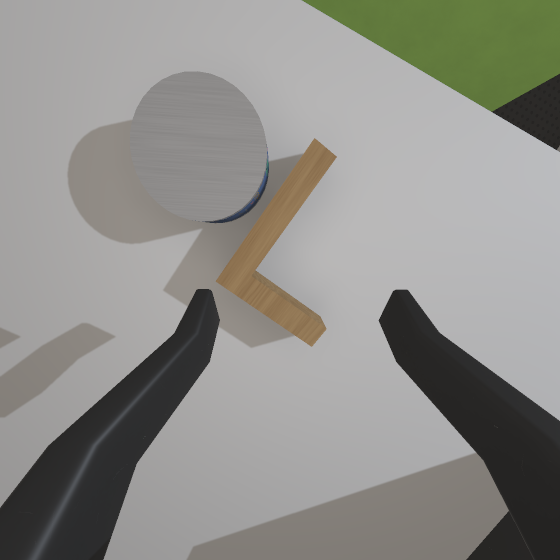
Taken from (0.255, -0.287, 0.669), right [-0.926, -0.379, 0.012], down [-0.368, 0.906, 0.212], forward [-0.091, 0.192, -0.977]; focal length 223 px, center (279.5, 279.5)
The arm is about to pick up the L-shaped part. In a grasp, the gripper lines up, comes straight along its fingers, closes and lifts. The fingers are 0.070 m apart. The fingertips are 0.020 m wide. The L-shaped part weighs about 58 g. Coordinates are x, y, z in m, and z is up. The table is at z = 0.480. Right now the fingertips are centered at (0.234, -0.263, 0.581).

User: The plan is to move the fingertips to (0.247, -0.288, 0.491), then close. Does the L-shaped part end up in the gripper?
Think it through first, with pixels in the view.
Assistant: Open fingertips: (242, 233) and (331, 234)
Their height above the table: 0.011 m
Way in: a finger hits the L-shaped part at (233, 262).
Answer: No

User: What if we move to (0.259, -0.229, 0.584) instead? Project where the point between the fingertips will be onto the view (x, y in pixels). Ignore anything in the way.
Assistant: (216, 358)

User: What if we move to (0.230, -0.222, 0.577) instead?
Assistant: (273, 383)
